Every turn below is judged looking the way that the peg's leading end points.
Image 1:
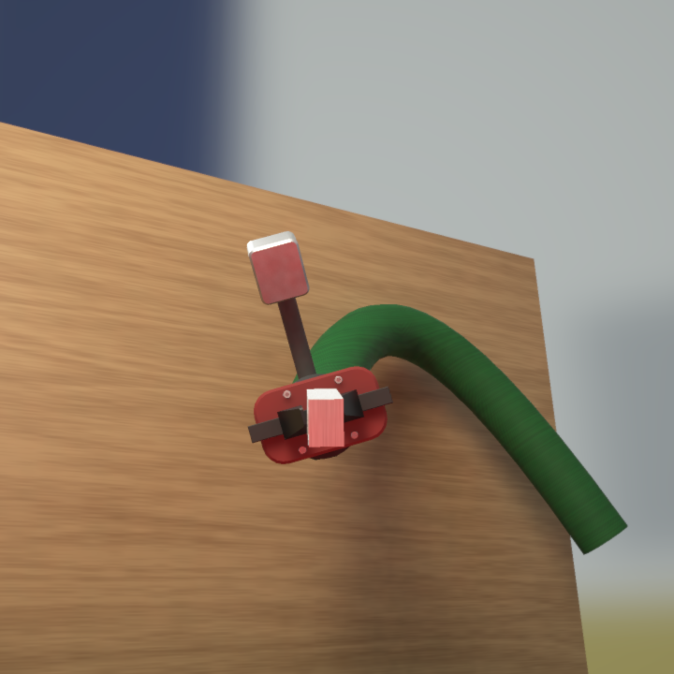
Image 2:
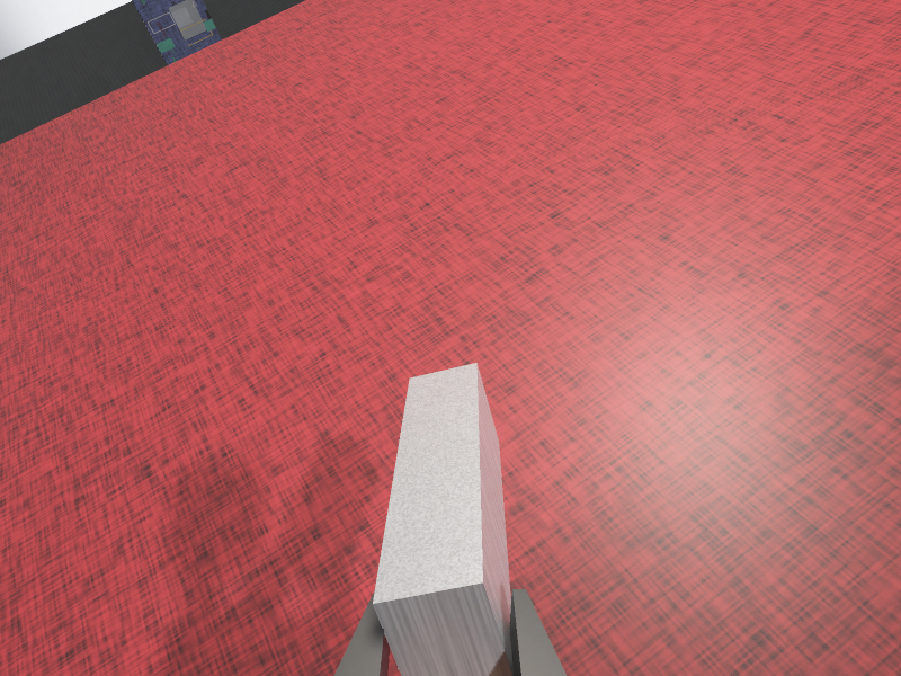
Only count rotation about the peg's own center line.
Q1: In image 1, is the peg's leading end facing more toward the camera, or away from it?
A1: toward
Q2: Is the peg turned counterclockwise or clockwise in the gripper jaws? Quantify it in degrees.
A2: counterclockwise, 15 degrees
